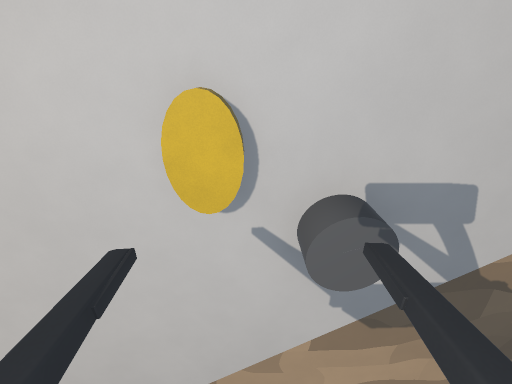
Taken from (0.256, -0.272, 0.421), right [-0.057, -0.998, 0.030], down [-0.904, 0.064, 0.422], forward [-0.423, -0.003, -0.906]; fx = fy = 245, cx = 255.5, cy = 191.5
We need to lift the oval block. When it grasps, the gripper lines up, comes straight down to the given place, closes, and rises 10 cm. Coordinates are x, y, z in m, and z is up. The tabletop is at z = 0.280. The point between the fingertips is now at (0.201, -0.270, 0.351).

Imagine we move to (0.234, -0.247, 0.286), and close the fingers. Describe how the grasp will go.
It's held firmly, and lifts cleanly.

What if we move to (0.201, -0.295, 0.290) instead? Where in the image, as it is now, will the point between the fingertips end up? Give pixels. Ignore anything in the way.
(293, 179)

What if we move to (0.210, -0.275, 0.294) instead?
(258, 169)
